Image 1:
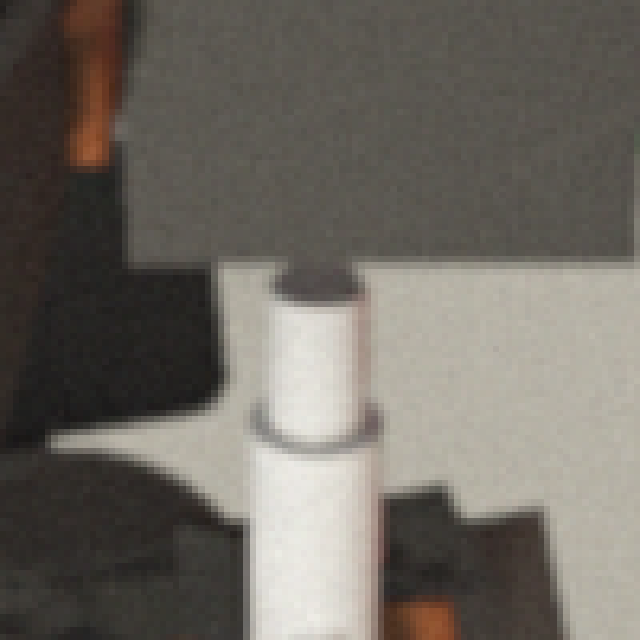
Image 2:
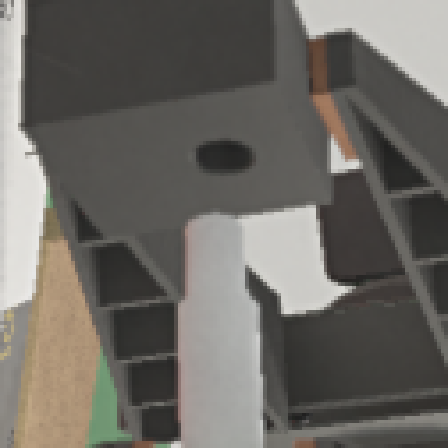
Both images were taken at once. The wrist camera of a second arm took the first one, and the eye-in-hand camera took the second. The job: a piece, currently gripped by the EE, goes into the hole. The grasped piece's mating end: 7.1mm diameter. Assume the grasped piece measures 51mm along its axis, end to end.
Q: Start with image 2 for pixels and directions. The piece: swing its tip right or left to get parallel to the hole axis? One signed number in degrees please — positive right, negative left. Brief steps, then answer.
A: Tip at [214, 228]
20 mm back along its center line: [219, 377]
If it were straight, that would be at [216, 377]
The difference has a component of 3.6 px right
At about 8.55 px/mm, that's 3.6 / 8.55 = 0.4 mm
Its rear end leans asin(0.4 / 20) = 1° that way, so its tip points left
=> 1
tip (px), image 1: [318, 285]
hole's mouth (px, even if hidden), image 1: [303, 158]
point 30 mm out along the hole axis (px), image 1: [308, 530]
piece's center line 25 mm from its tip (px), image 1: [314, 583]
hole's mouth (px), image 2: [223, 158]
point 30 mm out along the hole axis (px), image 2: [226, 377]
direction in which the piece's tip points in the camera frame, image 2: [-0.04, -0.94, 0.34]
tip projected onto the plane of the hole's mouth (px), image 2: [213, 153]
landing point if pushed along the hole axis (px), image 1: [316, 150]

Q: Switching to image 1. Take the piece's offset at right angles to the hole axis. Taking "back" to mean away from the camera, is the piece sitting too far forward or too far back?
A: too far back

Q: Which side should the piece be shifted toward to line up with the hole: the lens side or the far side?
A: the lens side
